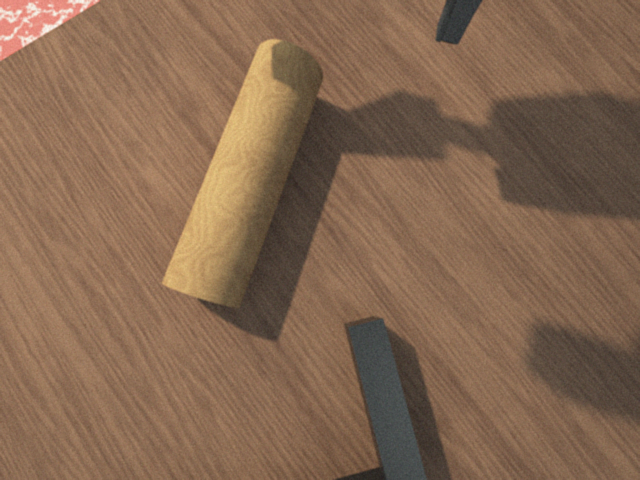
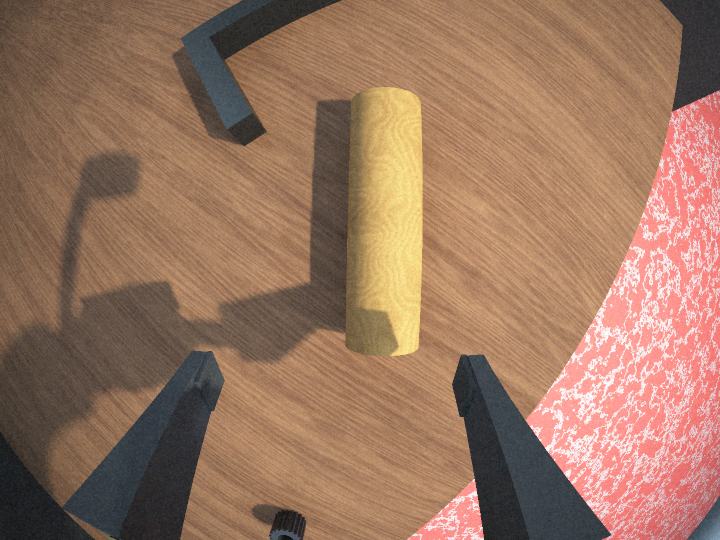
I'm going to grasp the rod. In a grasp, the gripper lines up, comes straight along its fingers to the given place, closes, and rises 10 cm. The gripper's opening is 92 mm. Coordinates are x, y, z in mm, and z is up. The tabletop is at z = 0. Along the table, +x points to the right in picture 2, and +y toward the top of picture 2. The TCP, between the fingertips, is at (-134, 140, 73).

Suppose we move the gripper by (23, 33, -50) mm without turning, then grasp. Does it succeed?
Yes.

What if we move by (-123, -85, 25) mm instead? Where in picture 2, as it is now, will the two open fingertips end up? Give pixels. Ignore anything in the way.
(51, 484) and (172, 539)

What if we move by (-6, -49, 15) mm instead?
(210, 483) and (439, 495)

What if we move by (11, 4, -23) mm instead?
(261, 342) and (465, 342)
